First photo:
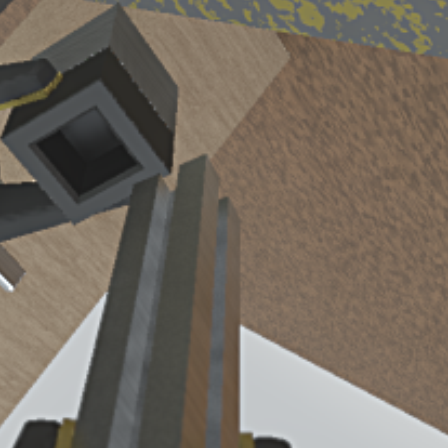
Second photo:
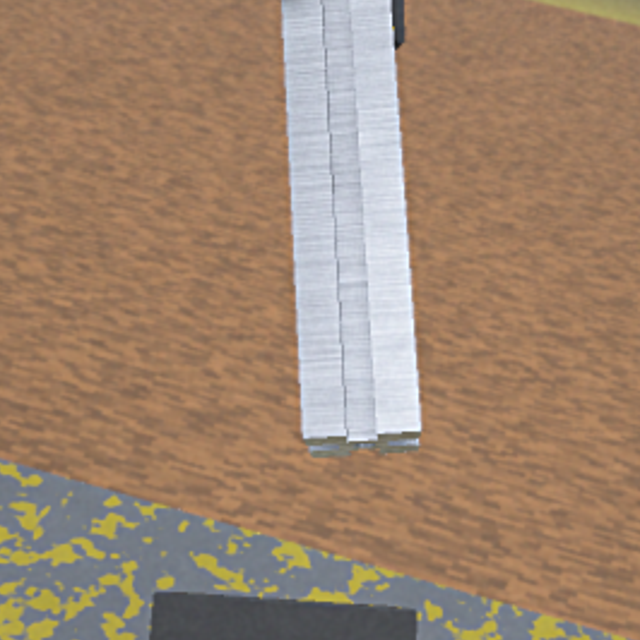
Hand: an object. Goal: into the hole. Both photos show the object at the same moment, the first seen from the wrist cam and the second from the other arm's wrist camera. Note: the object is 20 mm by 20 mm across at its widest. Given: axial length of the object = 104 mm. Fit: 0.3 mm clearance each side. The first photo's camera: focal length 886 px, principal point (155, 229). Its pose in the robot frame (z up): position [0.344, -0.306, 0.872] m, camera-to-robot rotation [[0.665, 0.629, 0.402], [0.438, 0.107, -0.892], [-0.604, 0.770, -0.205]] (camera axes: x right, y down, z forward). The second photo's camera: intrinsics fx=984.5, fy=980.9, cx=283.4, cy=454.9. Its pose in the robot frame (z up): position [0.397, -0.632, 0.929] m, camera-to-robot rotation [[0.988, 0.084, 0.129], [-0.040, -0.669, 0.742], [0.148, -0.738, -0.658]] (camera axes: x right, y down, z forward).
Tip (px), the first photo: (187, 201)
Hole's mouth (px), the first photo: (86, 156)
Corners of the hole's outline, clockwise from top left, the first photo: (34, 146), (94, 111), (137, 167), (78, 199)
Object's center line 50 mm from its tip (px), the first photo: (173, 316)
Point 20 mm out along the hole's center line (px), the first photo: (77, 196)
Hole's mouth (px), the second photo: (285, 599)
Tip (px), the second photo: (363, 445)
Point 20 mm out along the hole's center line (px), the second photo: (294, 466)
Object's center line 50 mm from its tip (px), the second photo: (347, 185)
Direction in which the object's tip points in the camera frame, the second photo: [0.04, 0.98, -0.18]
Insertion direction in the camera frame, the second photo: [-0.07, 0.99, -0.14]
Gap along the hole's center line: 28.2 mm
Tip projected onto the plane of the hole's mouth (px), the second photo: (354, 603)
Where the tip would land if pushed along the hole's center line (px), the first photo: (190, 145)

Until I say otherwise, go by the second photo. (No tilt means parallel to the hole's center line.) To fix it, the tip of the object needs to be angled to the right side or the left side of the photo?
It needs to be angled to the left side.

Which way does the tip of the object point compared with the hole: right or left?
Right

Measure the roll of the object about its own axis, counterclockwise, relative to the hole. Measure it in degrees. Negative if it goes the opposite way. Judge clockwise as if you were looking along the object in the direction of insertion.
-6

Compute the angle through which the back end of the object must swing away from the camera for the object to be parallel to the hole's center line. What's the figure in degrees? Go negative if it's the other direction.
-2

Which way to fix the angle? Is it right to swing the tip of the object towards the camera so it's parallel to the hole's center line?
No

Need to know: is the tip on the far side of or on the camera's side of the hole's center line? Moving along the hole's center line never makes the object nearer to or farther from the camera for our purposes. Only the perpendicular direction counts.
Far side

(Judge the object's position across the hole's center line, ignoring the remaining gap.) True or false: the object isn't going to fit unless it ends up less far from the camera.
True

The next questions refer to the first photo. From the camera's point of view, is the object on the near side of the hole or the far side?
The near side.
